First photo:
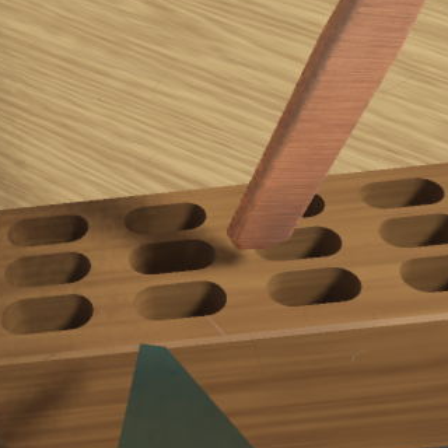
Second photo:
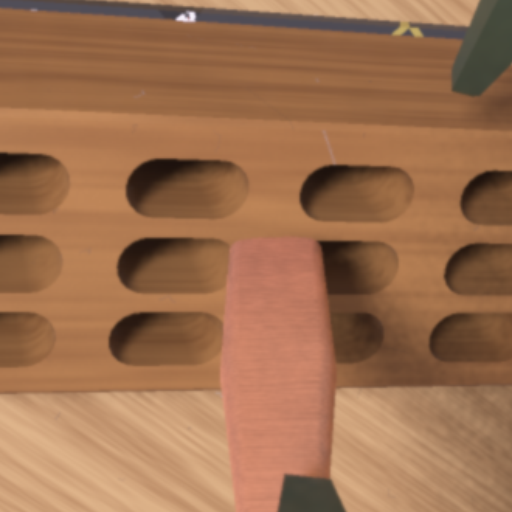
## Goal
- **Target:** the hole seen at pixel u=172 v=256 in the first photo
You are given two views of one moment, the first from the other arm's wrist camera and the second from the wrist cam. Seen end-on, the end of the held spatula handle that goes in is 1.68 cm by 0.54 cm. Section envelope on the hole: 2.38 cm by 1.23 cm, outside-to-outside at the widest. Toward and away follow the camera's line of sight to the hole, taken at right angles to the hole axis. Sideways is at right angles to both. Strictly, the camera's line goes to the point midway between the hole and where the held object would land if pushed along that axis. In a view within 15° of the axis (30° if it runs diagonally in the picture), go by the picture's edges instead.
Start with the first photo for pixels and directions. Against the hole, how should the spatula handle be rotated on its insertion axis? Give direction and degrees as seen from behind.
Clockwise 9°
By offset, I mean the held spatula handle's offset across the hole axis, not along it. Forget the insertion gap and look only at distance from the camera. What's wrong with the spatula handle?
Too close to the camera.
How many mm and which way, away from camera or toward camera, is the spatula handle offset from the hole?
6.8 mm toward the camera.
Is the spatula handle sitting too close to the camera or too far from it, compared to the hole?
Too close
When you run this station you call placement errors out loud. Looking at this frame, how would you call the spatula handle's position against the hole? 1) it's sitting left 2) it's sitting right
2
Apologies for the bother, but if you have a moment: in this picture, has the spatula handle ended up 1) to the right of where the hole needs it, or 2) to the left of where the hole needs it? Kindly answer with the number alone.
1
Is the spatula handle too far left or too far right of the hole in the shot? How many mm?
Right, 20.6 mm
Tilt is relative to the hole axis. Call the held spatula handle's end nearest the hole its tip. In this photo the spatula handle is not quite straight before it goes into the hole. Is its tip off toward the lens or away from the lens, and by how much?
Away from the lens, 4°
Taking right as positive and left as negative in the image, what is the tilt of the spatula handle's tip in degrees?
-16°
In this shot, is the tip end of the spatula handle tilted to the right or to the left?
It's tilted to the left.
